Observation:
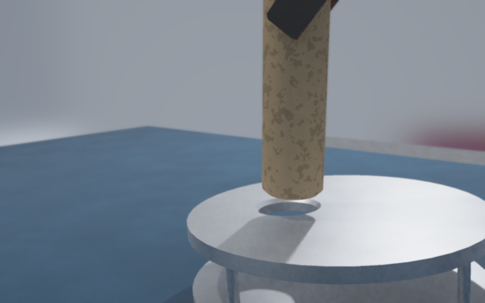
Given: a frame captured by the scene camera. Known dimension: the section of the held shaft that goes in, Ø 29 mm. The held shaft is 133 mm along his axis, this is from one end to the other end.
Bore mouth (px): (287, 206)
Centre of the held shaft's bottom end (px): (292, 190)
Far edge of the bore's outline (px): (287, 198)
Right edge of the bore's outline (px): (317, 204)
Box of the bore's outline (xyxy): [258, 198, 317, 214]
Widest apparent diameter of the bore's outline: 59 px
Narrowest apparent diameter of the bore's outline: 16 px
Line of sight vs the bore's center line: 74°
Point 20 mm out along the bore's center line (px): (285, 166)
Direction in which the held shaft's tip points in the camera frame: [0.01, 0.96, 0.27]
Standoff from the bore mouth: 1.03 cm
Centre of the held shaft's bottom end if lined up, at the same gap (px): (286, 186)
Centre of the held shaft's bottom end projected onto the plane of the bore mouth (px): (293, 211)
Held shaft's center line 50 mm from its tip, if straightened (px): (287, 85)
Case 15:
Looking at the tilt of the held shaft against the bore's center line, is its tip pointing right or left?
Left
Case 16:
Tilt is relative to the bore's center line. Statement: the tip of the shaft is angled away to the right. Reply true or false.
false
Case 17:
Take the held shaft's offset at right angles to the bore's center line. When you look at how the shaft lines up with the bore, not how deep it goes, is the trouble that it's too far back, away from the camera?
No
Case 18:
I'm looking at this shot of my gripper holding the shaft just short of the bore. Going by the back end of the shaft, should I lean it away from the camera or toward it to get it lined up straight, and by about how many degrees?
Away from the camera, 6°
